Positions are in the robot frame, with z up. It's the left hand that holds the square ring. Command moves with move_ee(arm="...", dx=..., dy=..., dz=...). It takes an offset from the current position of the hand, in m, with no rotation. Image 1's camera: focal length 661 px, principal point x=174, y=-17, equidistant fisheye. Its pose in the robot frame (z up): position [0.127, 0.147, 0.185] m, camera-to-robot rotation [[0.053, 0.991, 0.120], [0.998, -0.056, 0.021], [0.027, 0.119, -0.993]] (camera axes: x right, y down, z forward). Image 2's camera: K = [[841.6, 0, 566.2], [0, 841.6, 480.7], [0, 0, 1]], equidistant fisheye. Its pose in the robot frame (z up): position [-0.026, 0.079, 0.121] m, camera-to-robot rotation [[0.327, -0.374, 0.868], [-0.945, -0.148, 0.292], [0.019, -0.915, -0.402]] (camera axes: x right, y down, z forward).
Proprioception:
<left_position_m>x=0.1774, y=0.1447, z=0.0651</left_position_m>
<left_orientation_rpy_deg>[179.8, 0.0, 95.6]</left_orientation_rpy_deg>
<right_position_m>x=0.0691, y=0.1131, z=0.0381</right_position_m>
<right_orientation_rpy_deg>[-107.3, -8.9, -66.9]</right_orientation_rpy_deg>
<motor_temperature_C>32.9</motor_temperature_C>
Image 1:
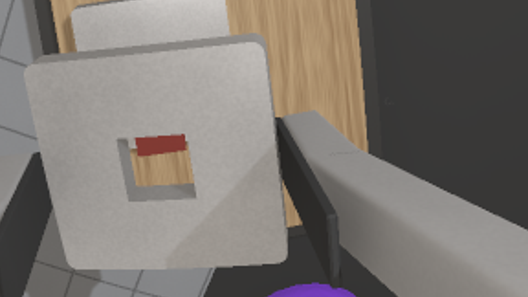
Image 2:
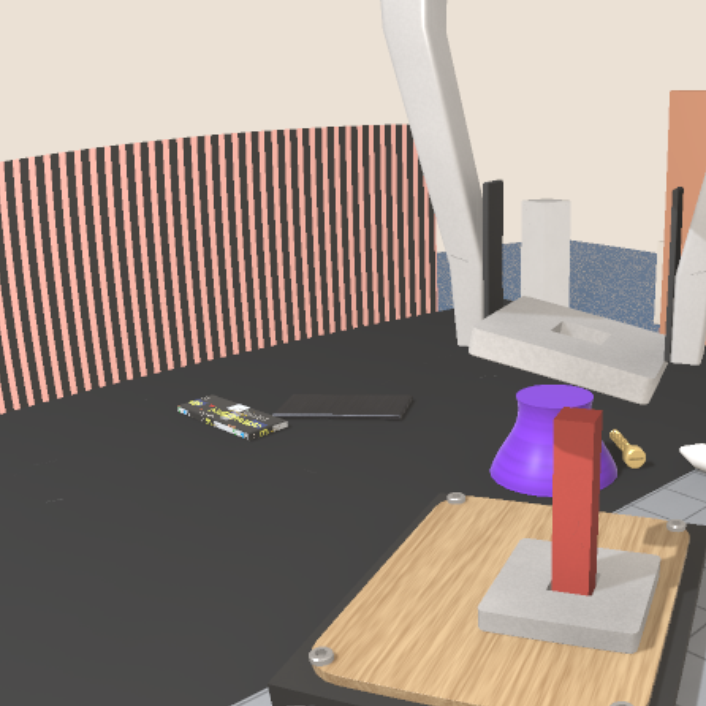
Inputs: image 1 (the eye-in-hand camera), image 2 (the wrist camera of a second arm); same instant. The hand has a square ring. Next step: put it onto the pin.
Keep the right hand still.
move_ee(arm="right", dx=0.0000, dy=0.0000, dz=0.0000)
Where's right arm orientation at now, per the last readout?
[-107.3, -8.9, -66.9]
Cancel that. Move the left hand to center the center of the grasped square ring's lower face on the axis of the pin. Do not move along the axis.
move_ee(arm="left", dx=0.0007, dy=-0.0009, dz=0.0000)
